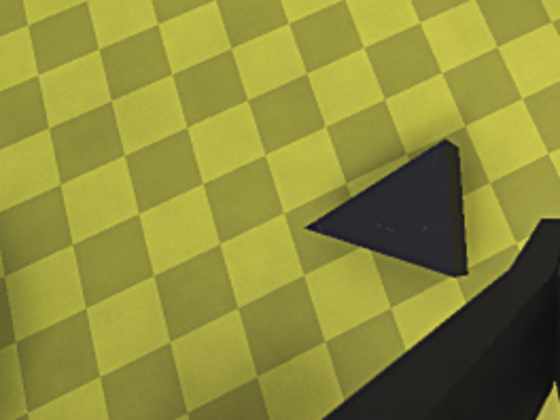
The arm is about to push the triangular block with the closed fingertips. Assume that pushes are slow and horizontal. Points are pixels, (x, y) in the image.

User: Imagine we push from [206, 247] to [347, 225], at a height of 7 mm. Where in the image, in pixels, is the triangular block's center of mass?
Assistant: [410, 214]

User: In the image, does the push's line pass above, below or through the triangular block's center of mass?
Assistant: Through it

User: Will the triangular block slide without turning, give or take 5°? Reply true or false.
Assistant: true
